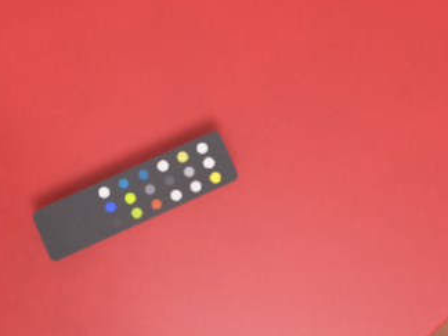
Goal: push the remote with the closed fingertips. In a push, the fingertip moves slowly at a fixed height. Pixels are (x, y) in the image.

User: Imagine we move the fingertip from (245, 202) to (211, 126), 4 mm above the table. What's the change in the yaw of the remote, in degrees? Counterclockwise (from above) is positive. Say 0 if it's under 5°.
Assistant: 28
